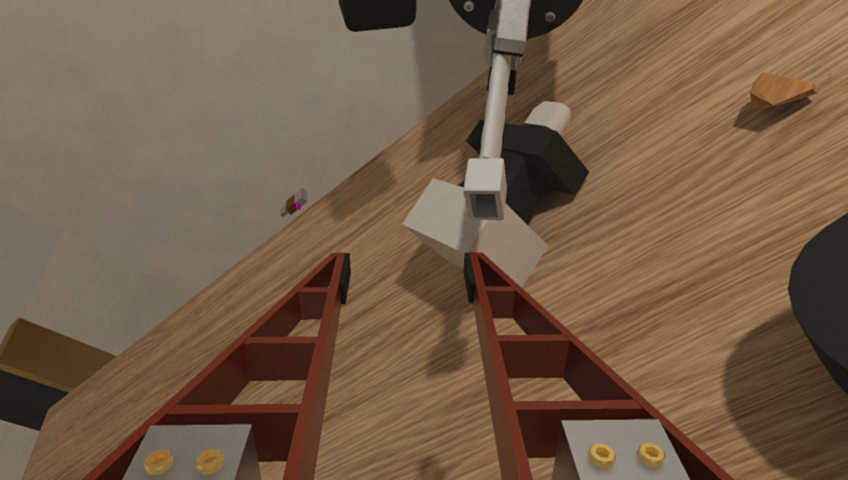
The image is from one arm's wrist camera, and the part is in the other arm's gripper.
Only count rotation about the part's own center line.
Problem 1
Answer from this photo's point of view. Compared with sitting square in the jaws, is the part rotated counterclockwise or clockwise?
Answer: Counterclockwise

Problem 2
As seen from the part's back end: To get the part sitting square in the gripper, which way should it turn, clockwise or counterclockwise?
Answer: Counterclockwise

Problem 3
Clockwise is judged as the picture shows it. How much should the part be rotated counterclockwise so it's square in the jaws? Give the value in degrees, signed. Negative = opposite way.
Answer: -13
